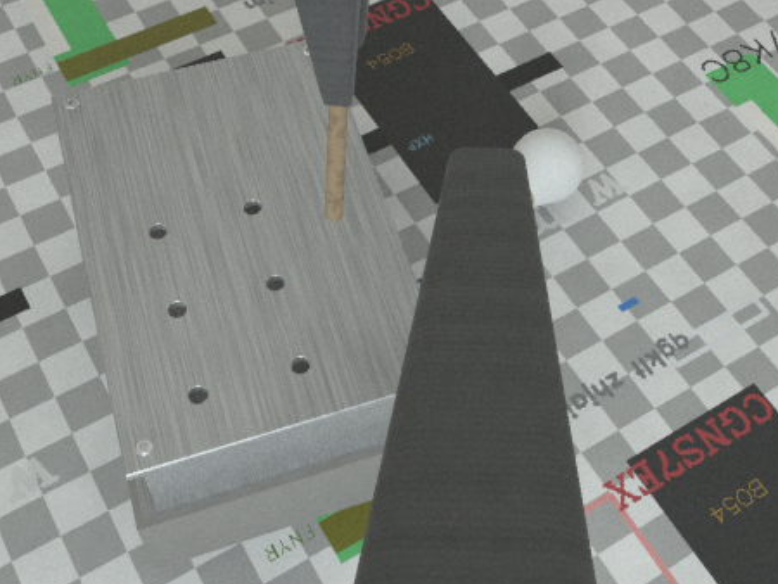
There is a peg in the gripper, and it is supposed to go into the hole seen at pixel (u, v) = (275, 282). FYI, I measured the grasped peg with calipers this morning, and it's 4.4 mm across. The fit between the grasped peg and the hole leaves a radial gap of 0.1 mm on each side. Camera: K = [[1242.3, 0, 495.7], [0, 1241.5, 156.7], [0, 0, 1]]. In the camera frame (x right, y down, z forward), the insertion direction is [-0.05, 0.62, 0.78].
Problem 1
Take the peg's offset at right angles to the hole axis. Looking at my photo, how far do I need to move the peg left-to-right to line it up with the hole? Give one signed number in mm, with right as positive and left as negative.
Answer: -16.3 mm
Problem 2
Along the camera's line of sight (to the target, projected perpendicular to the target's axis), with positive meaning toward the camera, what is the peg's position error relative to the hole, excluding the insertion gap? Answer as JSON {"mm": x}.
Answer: {"mm": 4.6}
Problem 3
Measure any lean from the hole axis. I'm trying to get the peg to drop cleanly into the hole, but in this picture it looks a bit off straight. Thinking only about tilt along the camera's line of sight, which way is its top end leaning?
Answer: Away from the camera
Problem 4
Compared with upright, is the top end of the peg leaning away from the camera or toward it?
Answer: away
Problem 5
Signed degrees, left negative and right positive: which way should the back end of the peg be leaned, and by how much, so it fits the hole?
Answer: -7°
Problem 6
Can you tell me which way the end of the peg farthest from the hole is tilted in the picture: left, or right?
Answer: Right
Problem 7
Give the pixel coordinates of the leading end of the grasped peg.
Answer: [333, 217]
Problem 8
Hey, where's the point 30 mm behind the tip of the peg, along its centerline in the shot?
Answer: [338, 109]
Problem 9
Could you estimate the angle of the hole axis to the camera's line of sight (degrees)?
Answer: 33°
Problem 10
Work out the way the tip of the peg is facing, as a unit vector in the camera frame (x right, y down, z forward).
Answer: [-0.10, 0.85, 0.52]
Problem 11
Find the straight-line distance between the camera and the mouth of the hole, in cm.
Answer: 33.1 cm
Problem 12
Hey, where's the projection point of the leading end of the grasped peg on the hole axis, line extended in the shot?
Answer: [263, 211]
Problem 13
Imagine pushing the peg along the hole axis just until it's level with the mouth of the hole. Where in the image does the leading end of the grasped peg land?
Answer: [339, 288]
